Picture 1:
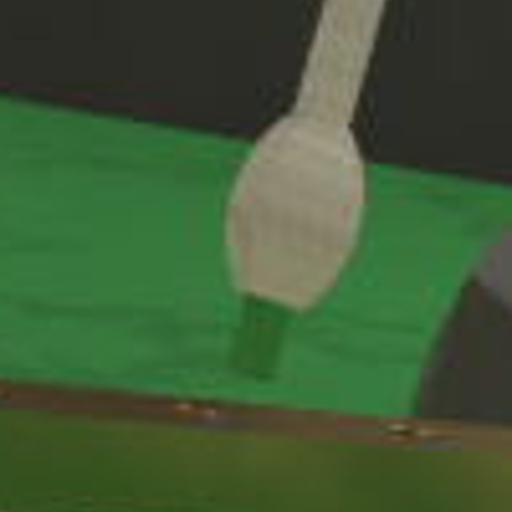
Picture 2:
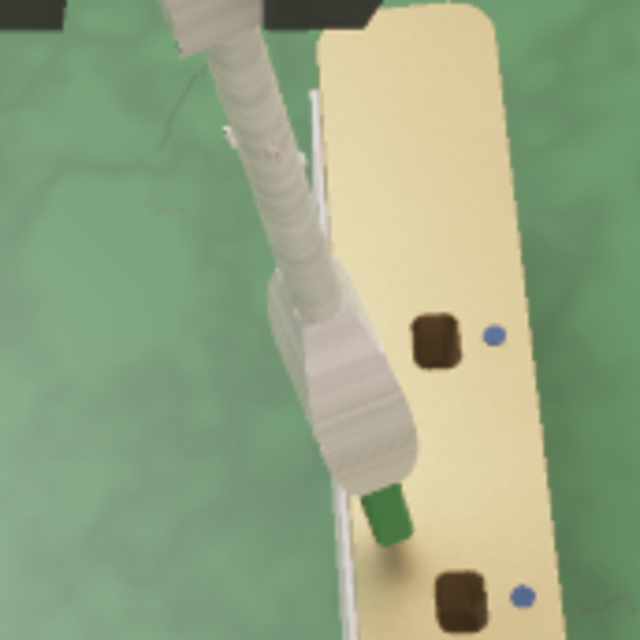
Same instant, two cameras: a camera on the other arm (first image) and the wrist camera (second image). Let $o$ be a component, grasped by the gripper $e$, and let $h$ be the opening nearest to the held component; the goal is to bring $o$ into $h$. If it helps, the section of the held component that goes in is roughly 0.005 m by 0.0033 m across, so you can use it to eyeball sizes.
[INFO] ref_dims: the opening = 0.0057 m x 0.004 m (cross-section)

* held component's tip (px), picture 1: (248, 376)
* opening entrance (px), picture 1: (203, 413)
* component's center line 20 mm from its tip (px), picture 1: (297, 203)
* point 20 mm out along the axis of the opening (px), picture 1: (230, 231)
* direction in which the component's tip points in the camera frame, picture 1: [-0.27, 0.96, -0.07]
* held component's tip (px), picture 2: (389, 521)
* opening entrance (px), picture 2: (460, 601)
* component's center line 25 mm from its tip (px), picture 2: (325, 326)
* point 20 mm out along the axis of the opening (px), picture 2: (475, 491)
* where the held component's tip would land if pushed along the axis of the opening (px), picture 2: (388, 540)
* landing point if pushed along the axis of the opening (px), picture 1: (243, 407)
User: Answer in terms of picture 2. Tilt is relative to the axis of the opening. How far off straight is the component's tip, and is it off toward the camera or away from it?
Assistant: 9°, toward the camera
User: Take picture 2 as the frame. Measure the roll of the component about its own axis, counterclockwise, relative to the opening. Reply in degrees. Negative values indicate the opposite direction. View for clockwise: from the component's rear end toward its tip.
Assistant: 15
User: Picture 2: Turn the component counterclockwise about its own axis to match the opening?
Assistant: no
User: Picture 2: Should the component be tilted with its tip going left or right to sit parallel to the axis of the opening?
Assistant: left
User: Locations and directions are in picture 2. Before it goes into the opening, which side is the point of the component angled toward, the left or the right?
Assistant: It's angled toward the right.
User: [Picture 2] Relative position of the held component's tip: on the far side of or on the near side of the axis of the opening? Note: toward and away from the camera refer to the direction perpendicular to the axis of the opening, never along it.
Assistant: far side
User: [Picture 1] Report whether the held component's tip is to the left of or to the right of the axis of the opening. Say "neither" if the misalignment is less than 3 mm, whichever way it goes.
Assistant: right
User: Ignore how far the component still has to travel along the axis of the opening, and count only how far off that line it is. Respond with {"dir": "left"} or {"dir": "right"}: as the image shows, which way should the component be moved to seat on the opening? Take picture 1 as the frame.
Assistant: {"dir": "left"}
